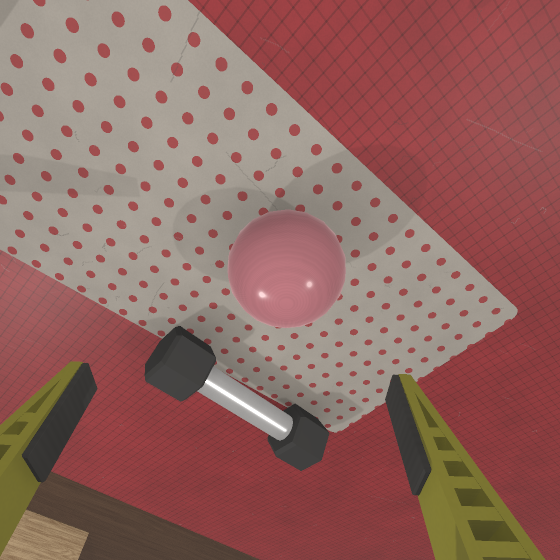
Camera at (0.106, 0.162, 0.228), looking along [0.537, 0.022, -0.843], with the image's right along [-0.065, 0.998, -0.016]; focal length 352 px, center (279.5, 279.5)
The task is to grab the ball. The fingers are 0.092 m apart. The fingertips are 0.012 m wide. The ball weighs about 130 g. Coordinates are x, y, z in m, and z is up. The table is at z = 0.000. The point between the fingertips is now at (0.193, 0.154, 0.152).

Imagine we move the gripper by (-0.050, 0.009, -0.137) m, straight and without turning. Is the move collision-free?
Yes
